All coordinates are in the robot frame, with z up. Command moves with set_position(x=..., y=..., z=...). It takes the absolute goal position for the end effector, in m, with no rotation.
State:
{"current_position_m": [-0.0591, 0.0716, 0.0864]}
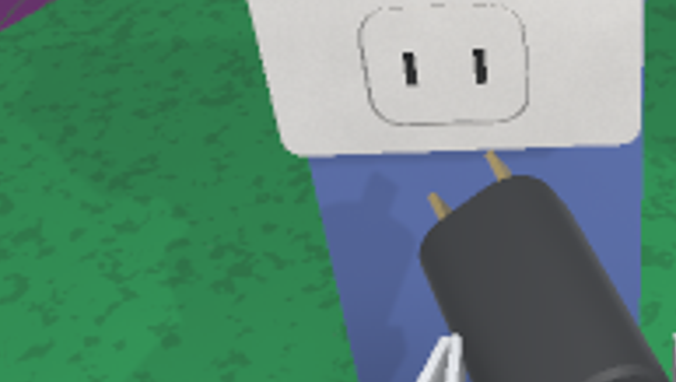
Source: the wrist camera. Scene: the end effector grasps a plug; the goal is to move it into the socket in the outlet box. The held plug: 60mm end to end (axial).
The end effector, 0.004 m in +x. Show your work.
Now at [-0.0591, 0.0716, 0.0864]
Move by [0.0040, 0.0000, 0.0000]
x: -0.0591 + 0.0040 = -0.0551
y: 0.0716 + 0.0000 = 0.0716
z: 0.0864 + 0.0000 = 0.0864
Answer: set_position(x=-0.0551, y=0.0716, z=0.0864)
